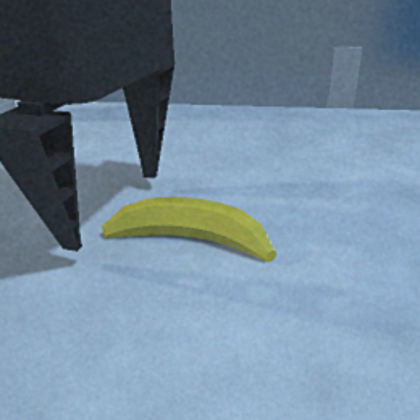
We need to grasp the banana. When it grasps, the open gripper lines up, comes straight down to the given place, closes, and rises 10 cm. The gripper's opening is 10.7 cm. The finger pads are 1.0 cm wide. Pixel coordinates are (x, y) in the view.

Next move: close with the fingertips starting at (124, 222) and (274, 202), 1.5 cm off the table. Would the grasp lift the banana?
No.
